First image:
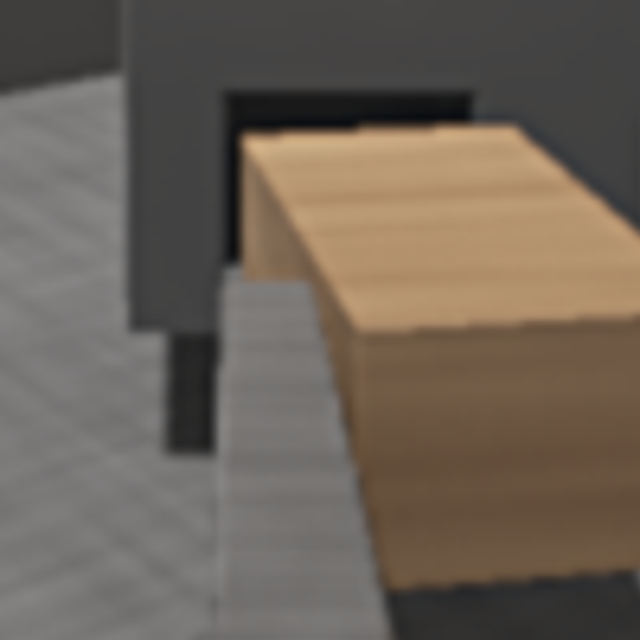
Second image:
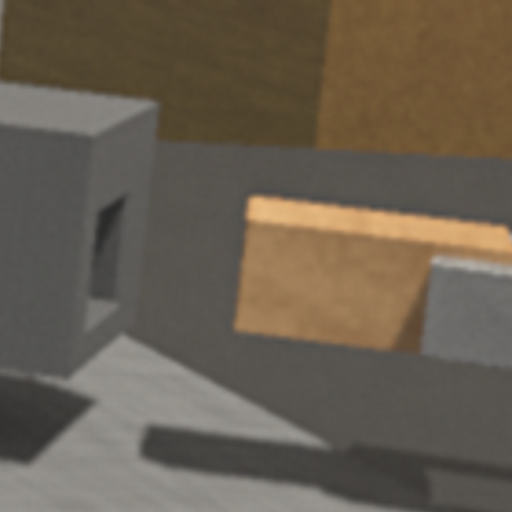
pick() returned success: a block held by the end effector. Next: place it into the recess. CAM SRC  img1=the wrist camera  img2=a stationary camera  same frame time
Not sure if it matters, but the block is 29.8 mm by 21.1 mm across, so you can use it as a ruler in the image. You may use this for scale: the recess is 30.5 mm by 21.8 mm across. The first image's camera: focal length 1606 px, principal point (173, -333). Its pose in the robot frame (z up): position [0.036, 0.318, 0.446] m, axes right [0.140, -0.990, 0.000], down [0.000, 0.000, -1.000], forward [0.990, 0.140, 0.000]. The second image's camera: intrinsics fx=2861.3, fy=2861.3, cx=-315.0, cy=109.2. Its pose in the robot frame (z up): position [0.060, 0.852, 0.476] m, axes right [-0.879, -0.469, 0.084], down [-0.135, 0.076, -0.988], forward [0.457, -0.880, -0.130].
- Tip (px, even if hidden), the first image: (376, 227)
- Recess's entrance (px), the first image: (351, 183)
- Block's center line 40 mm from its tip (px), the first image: (501, 395)
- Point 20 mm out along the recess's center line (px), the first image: (370, 240)
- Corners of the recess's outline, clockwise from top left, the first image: (228, 96), (473, 96), (473, 271), (228, 271)
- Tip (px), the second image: (241, 261)
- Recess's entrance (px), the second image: (108, 260)
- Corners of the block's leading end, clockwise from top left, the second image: (249, 199), (237, 299), (233, 326), (246, 221)
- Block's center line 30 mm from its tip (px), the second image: (401, 281)
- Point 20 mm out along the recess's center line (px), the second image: (210, 275)
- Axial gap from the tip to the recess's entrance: 26 mm
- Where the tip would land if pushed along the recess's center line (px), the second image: (110, 243)
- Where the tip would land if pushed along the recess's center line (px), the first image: (350, 155)
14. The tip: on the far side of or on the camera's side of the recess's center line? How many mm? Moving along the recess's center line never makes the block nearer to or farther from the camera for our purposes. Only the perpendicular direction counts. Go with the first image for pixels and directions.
Camera's side, 3 mm
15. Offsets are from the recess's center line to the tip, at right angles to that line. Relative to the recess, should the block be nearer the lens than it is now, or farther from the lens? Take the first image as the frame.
Farther
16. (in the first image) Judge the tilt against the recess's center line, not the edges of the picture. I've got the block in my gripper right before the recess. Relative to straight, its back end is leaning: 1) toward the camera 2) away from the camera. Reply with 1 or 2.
2
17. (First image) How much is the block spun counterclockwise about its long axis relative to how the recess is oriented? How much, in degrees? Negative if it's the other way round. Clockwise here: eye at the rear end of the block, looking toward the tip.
0
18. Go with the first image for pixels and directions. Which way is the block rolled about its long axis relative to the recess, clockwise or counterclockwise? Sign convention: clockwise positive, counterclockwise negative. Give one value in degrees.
0
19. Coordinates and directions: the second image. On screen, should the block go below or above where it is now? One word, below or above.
below
